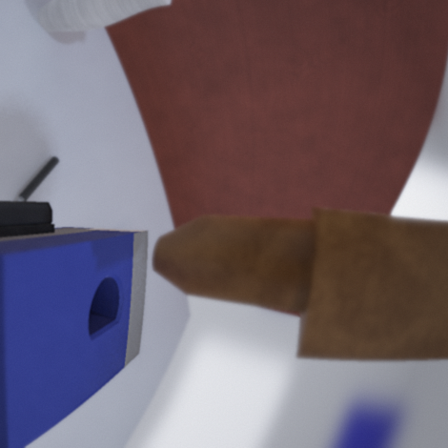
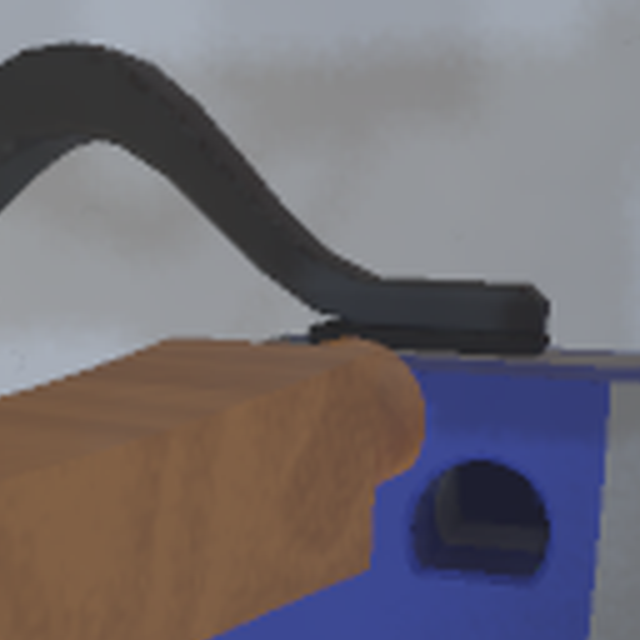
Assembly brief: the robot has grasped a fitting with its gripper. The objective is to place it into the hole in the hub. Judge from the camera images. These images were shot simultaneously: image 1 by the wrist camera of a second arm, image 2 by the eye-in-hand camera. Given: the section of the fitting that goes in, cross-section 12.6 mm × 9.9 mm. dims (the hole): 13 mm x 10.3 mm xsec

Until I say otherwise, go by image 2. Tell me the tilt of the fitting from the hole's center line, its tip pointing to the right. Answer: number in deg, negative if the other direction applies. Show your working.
Tip at x=381, y=405
50 mm back along its center line: x=59, y=532
If it were straight, that would be at x=158, y=524
The difference has a component of 101.5 px to the left
At about 16.61 px/mm, that's 101.5 / 16.61 = 6.1 mm
Its back end leans asin(6.1 / 50) = 7° that way, so its tip points to the right
=> 7
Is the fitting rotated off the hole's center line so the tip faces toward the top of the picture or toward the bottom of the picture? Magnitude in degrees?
Up, 1°
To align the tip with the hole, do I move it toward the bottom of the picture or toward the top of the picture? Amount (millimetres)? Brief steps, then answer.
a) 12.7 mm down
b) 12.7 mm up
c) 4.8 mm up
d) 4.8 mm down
Tip at x=381, y=405, hole at x=478, y=533
Gap along the axis ≈ 12.3 mm
Pushed straight in, it lands at x=413, y=387
Its miss has a component of 141.3 px toward the top of the picture
Scale that way ≈ 11.13 px/mm
Offset = 141.3 / 11.13 = 12.7 mm
=> a
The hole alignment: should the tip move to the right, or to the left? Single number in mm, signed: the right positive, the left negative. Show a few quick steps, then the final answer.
Tip at x=381, y=405, hole at x=478, y=533
Gap along the axis ≈ 12.3 mm
Pushed straight in, it lands at x=413, y=387
Its miss has a component of 72.6 px to the left
Scale that way ≈ 10.74 px/mm
Offset = 72.6 / 10.74 = 6.8 mm
=> 6.8
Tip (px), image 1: x=161, y=255
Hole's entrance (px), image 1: x=107, y=310
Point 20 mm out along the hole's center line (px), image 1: x=210, y=327
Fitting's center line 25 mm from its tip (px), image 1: x=332, y=273
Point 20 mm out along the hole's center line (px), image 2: x=431, y=585
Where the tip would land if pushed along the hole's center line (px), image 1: x=91, y=249
